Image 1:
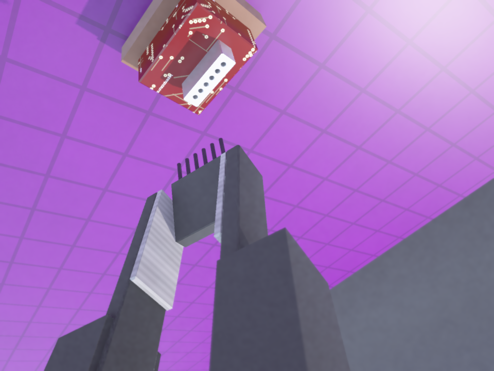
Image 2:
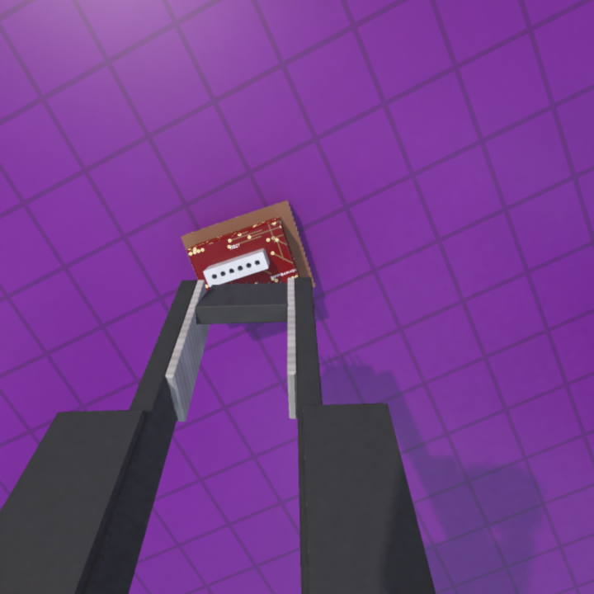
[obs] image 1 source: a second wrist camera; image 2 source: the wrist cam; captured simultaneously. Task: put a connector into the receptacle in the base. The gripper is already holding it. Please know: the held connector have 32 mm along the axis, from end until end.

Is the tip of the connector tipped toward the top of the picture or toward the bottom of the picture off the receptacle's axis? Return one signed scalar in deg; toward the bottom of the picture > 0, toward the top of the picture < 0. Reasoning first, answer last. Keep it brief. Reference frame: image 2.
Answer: Tip at [253, 283]
30 mm back along its center line: [242, 312]
If it were straight, that would be at [242, 312]
The difference has a component of 0.1 px toward the bottom of the picture
At about 3.94 px/mm, that's 0.1 / 3.94 = 0.0 mm
Its tail end leans asin(0.0 / 30) = 0° that way
Answer: 0

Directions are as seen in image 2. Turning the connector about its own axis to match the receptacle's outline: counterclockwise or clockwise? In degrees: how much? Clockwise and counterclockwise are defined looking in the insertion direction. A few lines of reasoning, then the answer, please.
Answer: Across its tip, its midline runs from [223, 284] to [283, 283]
Matched to the receptacle, that would run from [225, 292] to [281, 274]
So it's rolled about 17° clockwise
Answer: 17° counterclockwise

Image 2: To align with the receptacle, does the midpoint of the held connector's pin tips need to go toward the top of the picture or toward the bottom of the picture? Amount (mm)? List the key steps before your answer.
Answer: Tip at [253, 283], receptacle at [235, 269]
Gap along the axis ≈ 31.0 mm
Pushed straight in, it lands at [260, 265]
Its miss has a component of 4.5 px toward the top of the picture
Scale that way ≈ 2.57 px/mm
Offset = 4.5 / 2.57 = 1.8 mm
Answer: 1.8 mm down

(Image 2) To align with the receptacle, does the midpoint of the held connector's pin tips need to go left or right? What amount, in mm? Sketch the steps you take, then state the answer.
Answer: Tip at [253, 283], receptacle at [235, 269]
Gap along the axis ≈ 31.0 mm
Pushed straight in, it lands at [260, 265]
Its miss has a component of 25.2 px right
Scale that way ≈ 2.62 px/mm
Offset = 25.2 / 2.62 = 9.6 mm
Answer: 9.6 mm left
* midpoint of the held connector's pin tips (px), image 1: [199, 152]
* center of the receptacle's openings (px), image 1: [208, 81]
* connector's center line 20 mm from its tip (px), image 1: [206, 197]
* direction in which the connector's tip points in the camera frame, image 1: [-0.19, -0.75, 0.64]
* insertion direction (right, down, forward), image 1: [-0.19, -0.75, 0.64]
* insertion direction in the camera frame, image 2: [-0.01, -0.26, 0.97]
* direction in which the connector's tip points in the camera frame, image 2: [-0.01, -0.26, 0.97]
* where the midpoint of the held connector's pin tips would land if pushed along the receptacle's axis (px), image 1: [191, 97]

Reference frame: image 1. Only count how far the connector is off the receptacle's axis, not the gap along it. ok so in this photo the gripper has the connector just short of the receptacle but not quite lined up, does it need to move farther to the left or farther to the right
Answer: farther to the right

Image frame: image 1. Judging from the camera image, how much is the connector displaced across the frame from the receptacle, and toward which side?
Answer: 7.9 mm toward the left
